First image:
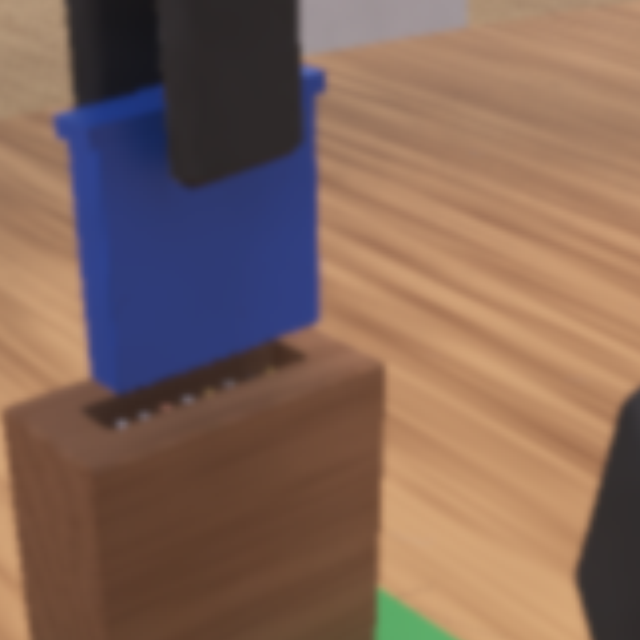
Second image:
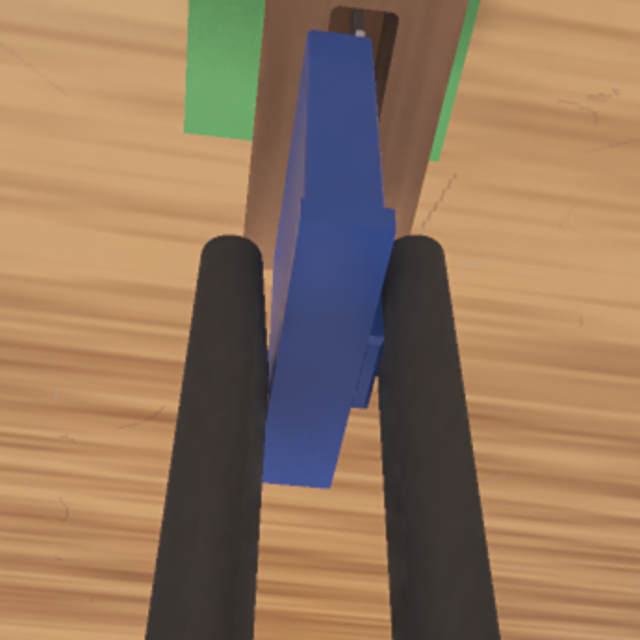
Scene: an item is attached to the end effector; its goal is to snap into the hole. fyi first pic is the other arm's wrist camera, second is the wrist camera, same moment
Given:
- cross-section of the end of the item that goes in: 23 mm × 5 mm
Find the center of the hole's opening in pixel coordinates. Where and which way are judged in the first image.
[197, 382]
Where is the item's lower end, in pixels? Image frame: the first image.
[208, 349]
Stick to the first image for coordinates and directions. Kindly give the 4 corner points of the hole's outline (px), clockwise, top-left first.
[76, 409], [275, 338], [311, 357], [109, 431]
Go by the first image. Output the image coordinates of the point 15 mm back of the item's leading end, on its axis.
[200, 196]
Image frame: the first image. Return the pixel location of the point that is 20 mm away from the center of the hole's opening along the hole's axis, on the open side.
[188, 181]
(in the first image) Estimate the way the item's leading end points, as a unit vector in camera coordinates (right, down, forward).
[0.06, 0.85, 0.52]
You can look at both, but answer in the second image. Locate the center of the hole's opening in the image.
[344, 134]
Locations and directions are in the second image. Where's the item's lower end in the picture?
[318, 158]
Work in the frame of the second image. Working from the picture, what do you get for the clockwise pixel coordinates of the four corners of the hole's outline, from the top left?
[331, 4], [400, 13], [355, 240], [298, 234]
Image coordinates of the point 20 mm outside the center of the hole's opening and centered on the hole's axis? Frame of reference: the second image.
[347, 289]
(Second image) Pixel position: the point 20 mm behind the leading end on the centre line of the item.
[317, 322]
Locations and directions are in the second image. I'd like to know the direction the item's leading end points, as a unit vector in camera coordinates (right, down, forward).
[0.00, -0.68, 0.73]
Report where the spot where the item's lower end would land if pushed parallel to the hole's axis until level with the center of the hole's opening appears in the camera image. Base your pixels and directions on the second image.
[318, 129]
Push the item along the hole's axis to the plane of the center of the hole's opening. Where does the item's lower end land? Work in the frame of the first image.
[210, 391]
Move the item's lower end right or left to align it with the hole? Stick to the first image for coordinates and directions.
Left
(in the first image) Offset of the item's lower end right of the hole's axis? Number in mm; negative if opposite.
1.2
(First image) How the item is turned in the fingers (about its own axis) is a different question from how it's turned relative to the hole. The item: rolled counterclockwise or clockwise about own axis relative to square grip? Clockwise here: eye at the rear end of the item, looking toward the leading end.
Clockwise
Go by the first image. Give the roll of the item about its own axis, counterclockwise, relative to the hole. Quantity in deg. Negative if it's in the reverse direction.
-1.0
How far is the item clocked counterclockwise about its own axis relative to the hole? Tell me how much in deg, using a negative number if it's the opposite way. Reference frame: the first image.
-1.0
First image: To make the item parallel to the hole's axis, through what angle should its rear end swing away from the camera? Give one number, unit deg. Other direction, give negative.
0.4
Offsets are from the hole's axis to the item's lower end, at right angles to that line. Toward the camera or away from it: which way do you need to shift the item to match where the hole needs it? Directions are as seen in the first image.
Away
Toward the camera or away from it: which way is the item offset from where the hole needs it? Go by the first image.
Toward
